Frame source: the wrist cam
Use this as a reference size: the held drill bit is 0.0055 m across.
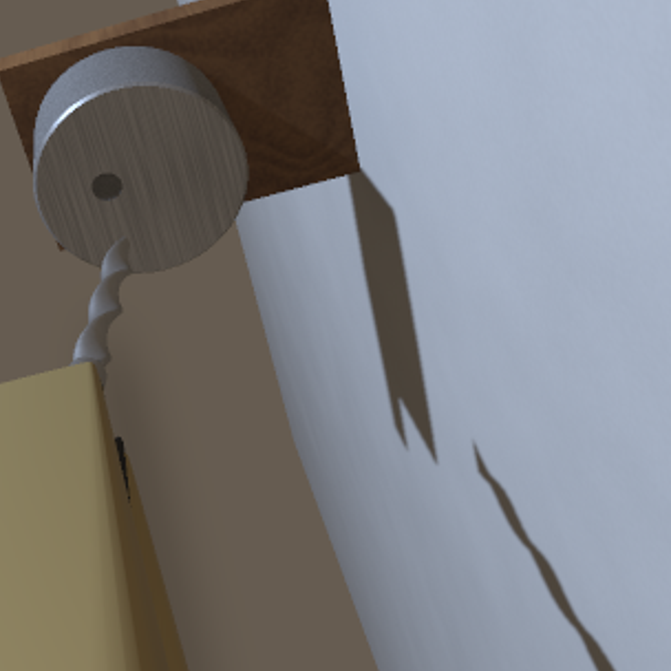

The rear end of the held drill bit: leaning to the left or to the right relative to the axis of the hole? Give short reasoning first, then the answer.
Leading end at [122, 250]
30 mm back along its center line: [97, 337]
If it were straight, that would be at [139, 360]
The difference has a component of 37.8 px to the left
At about 6.74 px/mm, that's 37.8 / 6.74 = 5.6 mm
Its rear end leans asin(5.6 / 30) = 11° that way, so its leading end points to the right
So: Left
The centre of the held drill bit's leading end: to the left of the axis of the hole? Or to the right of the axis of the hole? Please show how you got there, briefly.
Leading end at [122, 250], hole at [106, 186]
Gap along the axis ≈ 24.4 mm
Pushed straight in, it lands at [112, 187]
Its miss has a component of 5.7 px to the right
Scale that way ≈ 4.79 px/mm
Offset = 5.7 / 4.79 = 1.2 mm
So: Right
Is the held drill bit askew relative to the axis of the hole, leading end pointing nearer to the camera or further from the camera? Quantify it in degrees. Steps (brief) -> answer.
Leading end at [122, 250]
30 mm back along its center line: [97, 337]
If it were straight, that would be at [139, 360]
The difference has a component of 23.7 px nearer to the camera
At about 5.5 px/mm, that's 23.7 / 5.5 = 4.3 mm
Its rear end leans asin(4.3 / 30) = 8° that way, so its leading end points further from the camera
So: Further, 8 degrees
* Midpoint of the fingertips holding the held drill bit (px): [61, 423]
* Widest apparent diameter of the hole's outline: 31 px
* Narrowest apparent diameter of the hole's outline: 27 px
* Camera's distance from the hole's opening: 17.7 cm
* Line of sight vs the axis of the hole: 28 degrees
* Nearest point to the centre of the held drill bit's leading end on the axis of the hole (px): [115, 250]
